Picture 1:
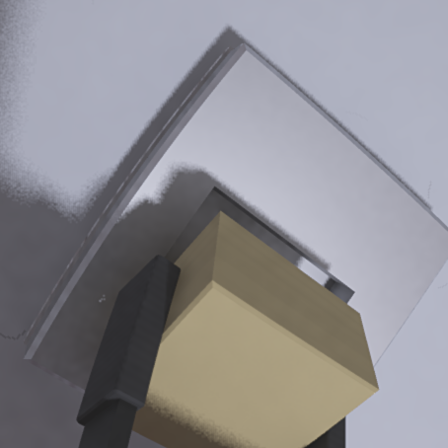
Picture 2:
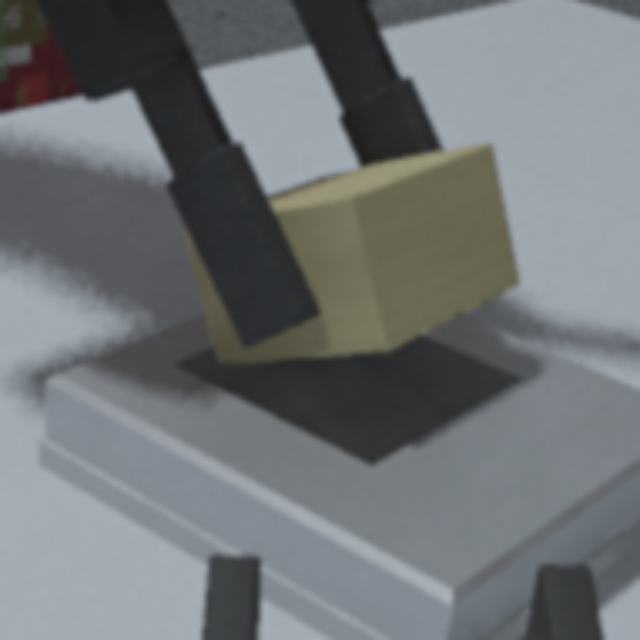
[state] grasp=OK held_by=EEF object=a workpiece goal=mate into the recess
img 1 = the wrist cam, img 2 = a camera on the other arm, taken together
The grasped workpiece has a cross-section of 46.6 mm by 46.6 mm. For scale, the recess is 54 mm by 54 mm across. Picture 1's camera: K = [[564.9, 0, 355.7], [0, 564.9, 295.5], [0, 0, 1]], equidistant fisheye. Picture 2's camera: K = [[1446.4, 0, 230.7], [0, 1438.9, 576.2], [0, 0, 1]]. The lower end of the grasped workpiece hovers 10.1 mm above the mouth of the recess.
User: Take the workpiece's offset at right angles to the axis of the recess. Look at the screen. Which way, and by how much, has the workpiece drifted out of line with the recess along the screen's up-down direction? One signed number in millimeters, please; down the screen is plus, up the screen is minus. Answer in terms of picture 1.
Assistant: -3 mm

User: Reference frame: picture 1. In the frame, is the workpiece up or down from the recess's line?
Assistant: It's up from the line in the frame.

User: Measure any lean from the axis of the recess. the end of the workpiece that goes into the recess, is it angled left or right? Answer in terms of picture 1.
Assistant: right

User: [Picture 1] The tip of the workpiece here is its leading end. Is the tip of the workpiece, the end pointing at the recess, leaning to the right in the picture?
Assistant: Yes

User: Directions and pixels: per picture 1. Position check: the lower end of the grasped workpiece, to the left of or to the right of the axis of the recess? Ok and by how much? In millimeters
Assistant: Left, 2 mm

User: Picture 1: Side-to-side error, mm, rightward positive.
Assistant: -2 mm

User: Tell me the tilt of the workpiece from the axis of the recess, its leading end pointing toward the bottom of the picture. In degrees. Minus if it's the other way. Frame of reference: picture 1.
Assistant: -20
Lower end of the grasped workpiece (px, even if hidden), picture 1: (235, 321)
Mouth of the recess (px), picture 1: (234, 320)
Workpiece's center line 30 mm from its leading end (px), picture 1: (233, 403)
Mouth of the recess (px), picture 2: (349, 371)
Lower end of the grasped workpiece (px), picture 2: (369, 326)
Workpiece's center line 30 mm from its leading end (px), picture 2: (336, 185)
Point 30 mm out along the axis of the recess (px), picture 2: (367, 241)
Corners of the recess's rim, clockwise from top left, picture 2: (171, 364), (330, 294), (523, 379), (372, 466)
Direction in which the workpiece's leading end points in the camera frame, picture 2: [0.26, 0.92, 0.31]
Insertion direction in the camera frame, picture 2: [-0.07, 0.80, 0.59]
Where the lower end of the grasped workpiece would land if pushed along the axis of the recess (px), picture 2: (363, 368)
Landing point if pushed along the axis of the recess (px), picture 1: (226, 311)
